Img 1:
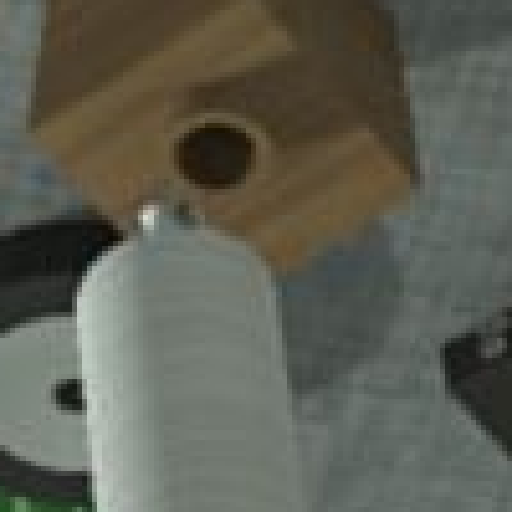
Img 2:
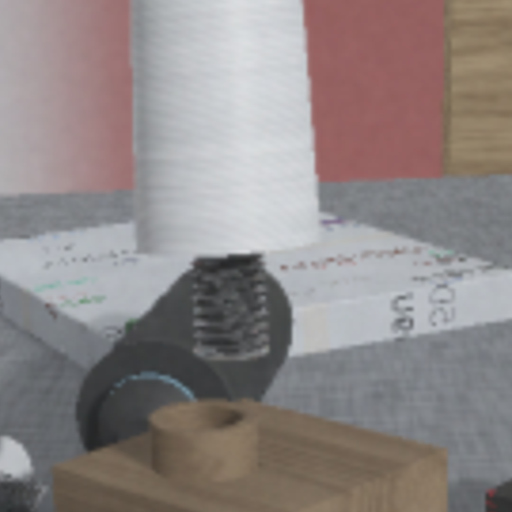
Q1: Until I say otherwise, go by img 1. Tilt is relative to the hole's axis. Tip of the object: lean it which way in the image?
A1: Right
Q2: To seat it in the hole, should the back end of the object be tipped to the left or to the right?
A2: left
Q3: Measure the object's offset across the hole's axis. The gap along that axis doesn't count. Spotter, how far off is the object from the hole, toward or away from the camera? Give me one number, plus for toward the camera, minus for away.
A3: -3 mm
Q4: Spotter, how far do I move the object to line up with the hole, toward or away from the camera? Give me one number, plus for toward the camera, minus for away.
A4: +3 mm
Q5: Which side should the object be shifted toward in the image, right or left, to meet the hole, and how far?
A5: Right, 6 mm
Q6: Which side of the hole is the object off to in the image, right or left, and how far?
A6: Left, 6 mm
